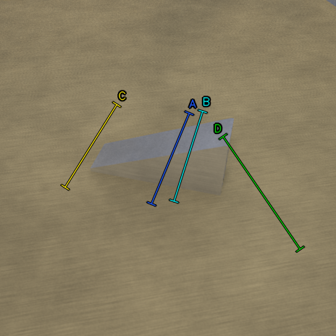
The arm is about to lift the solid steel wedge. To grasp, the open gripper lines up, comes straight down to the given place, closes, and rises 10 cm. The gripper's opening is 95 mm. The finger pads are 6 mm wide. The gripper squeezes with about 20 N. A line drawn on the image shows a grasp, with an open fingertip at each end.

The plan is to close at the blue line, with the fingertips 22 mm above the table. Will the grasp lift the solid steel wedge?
Yes
